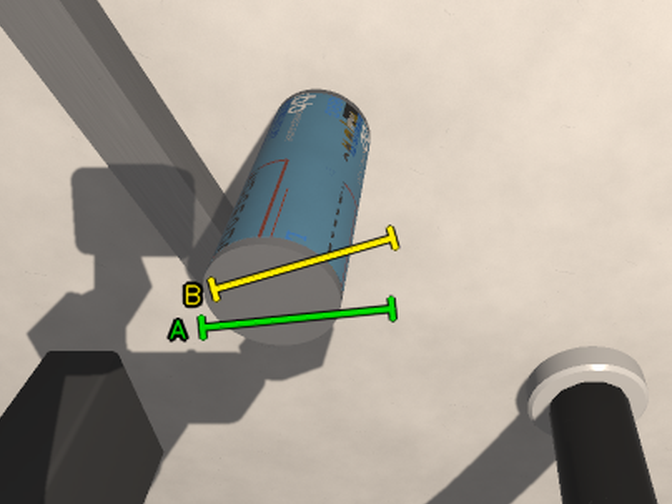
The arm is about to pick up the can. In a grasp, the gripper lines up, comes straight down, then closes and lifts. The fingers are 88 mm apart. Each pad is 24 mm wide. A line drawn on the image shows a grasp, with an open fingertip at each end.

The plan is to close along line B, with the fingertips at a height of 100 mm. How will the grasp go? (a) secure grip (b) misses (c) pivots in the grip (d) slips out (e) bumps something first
a
